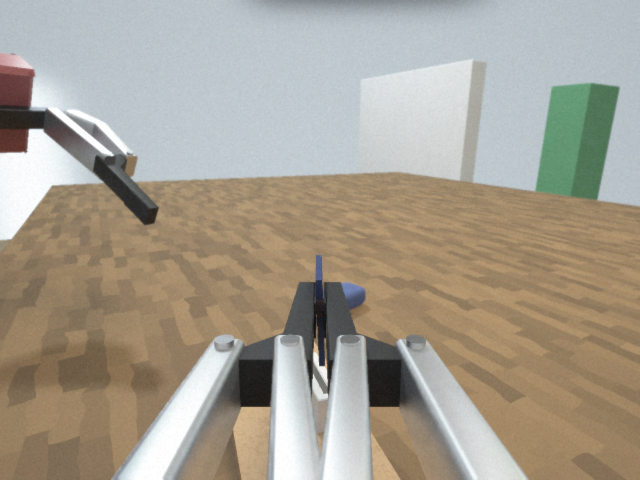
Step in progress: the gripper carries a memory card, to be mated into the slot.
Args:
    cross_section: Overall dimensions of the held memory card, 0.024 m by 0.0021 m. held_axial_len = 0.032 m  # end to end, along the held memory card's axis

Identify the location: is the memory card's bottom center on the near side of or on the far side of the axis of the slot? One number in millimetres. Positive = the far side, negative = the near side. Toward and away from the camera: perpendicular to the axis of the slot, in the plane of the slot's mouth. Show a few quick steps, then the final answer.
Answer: Bottom at x=321, y=347, slot at x=317, y=373
Gap along the axis ≈ 14.4 mm
Pushed straight in, it lands at x=321, y=381
Its miss has a component of 7.3 px to the near side
Scale that way ≈ 1.54 px/mm
Offset = 7.3 / 1.54 = 4.7 mm
So: -4.7

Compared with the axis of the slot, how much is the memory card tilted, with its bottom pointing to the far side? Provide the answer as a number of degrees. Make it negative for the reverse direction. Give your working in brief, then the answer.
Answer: Bottom at x=321, y=347
30 mm back along its center line: x=318, y=271
If it were straight, that would be at x=323, y=270
The difference has a component of 1.3 px to the near side
At about 0.96 px/mm, that's 1.3 / 0.96 = 1.4 mm
Its upper end leans asin(1.4 / 30) = 3° that way, so its bottom points to the far side
So: 3

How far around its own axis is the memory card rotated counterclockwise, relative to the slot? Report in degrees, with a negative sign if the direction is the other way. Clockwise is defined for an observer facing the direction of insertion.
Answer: -18

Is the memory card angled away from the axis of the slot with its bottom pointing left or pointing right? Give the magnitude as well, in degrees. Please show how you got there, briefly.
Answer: Bottom at x=321, y=347
30 mm back along its center line: x=318, y=271
If it were straight, that would be at x=323, y=270
The difference has a component of 4.4 px left
At about 2.87 px/mm, that's 4.4 / 2.87 = 1.5 mm
Its upper end leans asin(1.5 / 30) = 3° that way, so its bottom points right
So: 3° right
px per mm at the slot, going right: 2.6
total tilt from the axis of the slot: 4°
